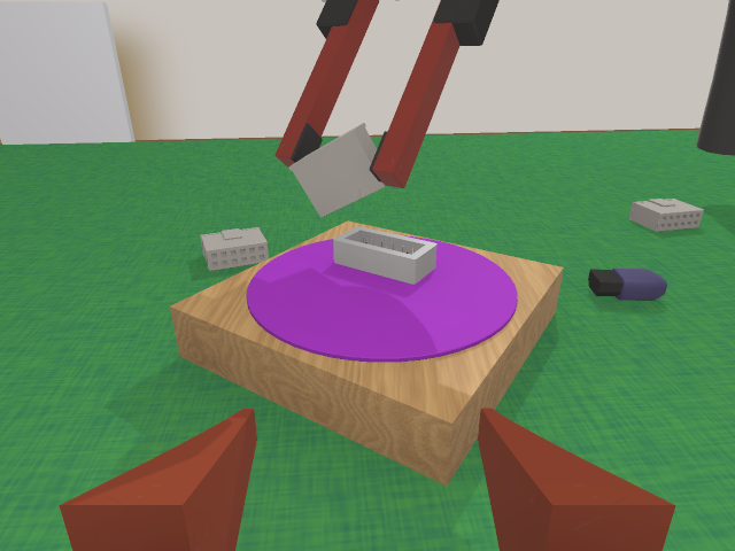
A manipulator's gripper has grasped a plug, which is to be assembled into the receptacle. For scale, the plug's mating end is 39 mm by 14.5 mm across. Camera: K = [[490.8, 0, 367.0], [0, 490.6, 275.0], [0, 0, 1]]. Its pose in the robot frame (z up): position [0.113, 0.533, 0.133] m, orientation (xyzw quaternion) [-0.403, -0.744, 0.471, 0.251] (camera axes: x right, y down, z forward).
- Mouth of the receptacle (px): [384, 241]
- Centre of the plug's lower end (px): [356, 198]
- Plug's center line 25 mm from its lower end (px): [330, 154]
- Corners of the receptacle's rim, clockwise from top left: [344, 238], [360, 230], [425, 244], [411, 254]
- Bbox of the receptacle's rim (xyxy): [344, 230, 425, 254]
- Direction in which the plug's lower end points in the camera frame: [0.49, 0.82, 0.30]
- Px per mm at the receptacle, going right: 2.0
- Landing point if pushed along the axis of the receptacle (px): [356, 235]
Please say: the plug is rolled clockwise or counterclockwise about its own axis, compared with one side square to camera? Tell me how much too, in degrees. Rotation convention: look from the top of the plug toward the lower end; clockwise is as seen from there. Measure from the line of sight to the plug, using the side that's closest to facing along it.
Clockwise, 27°
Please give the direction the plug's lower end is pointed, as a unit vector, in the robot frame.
[-0.20, 0.45, -0.87]
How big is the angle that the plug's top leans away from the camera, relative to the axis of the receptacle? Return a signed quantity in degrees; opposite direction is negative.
5
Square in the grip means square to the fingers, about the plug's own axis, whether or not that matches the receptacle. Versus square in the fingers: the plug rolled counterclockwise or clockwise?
Counterclockwise
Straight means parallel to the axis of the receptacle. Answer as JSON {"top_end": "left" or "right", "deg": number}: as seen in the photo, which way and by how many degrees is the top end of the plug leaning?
{"top_end": "left", "deg": 29}
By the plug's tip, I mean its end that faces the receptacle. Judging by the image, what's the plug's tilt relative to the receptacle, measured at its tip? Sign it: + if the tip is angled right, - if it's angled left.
29°
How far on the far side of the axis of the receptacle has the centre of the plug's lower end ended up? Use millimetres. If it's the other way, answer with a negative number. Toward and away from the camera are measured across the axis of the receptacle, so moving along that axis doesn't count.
9
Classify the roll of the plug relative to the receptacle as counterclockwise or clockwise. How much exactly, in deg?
Counterclockwise, 15°
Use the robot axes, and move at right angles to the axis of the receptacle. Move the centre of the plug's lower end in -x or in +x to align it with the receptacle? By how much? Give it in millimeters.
0 mm
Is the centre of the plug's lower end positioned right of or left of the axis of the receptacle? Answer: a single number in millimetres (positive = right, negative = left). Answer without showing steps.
-14
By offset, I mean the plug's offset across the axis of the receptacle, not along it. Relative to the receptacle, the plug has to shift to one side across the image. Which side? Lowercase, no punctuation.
right
